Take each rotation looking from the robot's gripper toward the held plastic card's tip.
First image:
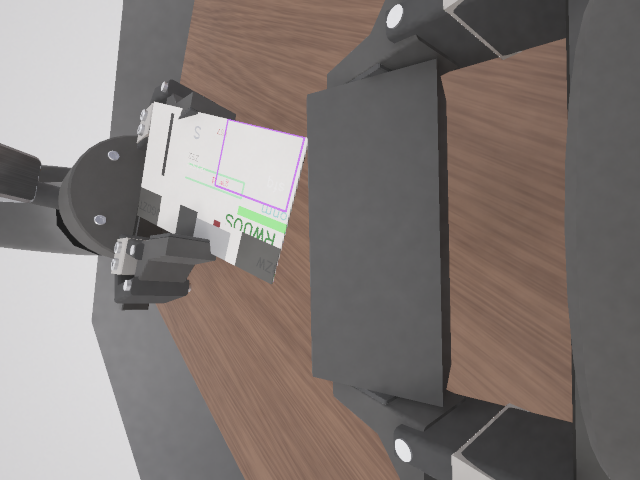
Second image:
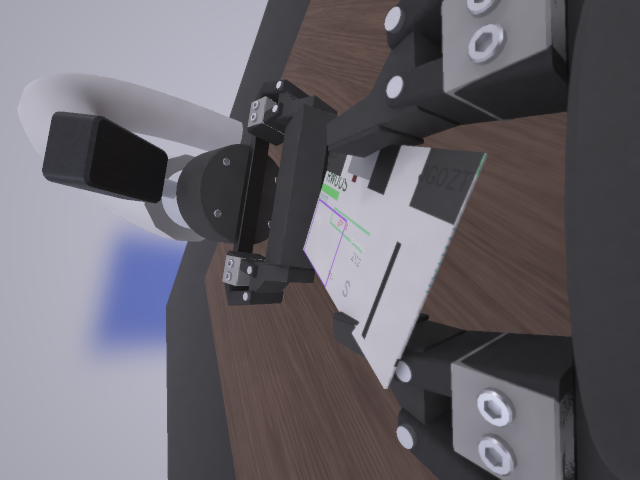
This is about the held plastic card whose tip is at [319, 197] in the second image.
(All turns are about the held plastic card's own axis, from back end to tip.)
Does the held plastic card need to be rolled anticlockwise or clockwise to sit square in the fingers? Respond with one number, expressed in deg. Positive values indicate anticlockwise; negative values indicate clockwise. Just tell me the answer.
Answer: 14.0

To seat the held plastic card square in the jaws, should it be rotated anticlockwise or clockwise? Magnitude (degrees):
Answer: Anticlockwise, 14.0 degrees

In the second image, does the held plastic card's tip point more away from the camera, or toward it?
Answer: Away
